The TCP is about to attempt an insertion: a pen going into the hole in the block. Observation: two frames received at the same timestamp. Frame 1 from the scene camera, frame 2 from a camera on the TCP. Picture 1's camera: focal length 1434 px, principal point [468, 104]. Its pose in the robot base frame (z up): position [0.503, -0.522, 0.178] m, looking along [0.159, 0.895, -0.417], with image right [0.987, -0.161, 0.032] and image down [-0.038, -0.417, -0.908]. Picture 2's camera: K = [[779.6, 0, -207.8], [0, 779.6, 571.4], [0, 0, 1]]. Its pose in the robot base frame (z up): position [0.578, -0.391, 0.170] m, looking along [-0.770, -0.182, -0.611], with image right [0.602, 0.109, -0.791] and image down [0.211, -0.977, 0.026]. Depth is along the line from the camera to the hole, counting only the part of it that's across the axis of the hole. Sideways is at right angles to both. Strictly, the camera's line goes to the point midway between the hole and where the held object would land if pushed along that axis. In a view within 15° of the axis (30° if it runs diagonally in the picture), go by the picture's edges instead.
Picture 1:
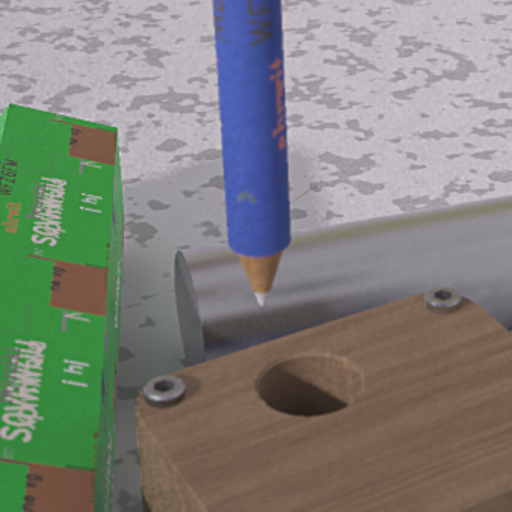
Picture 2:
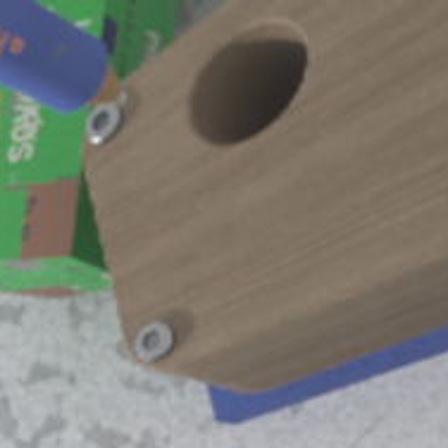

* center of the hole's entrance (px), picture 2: [244, 83]
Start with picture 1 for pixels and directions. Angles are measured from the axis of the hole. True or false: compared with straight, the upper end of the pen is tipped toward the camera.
True
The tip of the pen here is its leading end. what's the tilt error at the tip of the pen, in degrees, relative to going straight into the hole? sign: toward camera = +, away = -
-2.6°
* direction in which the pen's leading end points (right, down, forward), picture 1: [-0.02, 0.89, 0.46]
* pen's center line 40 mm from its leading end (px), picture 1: [250, 59]
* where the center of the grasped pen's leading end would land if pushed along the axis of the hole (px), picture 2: [188, 141]
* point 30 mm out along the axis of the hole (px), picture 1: [307, 216]
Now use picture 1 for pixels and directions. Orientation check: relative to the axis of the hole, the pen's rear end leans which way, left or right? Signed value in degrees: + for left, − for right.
0.9
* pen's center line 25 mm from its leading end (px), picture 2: [12, 41]
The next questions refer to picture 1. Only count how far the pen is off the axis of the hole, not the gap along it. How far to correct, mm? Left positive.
-6.9 mm
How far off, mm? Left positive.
6.9 mm
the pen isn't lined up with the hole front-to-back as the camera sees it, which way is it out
forward, toward the camera
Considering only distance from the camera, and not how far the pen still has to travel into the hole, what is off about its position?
It is too close to the camera
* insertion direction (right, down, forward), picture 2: [0.79, -0.03, 0.61]
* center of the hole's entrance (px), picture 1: [310, 382]
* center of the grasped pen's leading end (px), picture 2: [123, 99]
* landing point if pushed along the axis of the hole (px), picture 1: [266, 411]
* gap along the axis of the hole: 19.4 mm
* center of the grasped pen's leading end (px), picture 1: [263, 304]
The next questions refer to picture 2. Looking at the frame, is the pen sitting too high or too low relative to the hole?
Too low
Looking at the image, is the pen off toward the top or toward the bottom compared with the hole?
It's off toward the bottom of the image.
